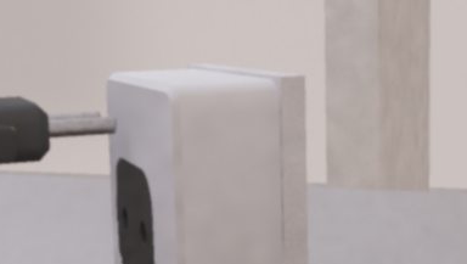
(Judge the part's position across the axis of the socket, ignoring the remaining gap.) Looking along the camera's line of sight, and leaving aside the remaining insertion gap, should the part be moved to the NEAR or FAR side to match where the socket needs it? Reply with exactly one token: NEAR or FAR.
NEAR

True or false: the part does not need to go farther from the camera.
True

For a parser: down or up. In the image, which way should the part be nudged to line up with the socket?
down
